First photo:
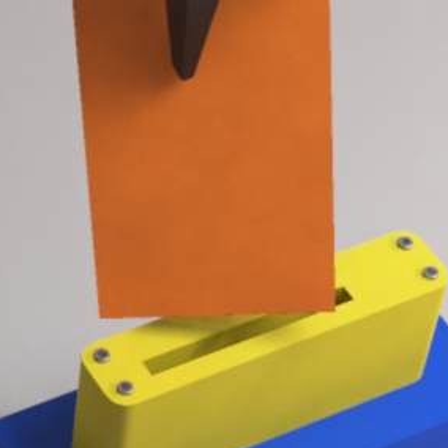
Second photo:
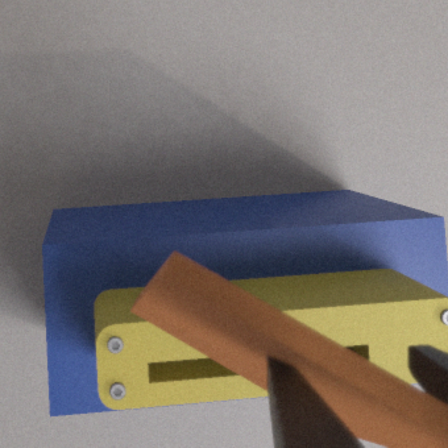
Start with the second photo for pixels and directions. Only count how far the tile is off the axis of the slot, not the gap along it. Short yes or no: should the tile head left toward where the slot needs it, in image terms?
No

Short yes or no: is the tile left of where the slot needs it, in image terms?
Yes

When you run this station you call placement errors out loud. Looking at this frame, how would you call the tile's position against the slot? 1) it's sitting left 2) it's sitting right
1

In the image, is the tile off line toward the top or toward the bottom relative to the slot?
Toward the top

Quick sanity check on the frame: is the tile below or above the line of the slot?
Above

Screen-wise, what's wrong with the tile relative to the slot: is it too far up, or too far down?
It's too far up on the screen.

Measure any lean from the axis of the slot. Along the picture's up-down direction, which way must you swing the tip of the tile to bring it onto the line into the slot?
Upward

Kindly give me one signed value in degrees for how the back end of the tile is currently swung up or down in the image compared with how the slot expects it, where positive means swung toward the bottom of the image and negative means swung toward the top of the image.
-18°

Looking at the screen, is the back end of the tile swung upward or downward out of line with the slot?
upward

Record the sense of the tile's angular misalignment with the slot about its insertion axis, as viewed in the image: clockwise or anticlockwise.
clockwise

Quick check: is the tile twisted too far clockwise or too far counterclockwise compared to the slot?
clockwise

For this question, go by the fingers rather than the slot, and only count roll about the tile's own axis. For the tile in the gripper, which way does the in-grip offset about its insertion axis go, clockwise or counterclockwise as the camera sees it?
clockwise

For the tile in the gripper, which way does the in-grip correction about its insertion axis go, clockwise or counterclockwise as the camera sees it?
counterclockwise

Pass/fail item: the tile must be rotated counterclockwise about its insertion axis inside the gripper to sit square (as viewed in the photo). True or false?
True
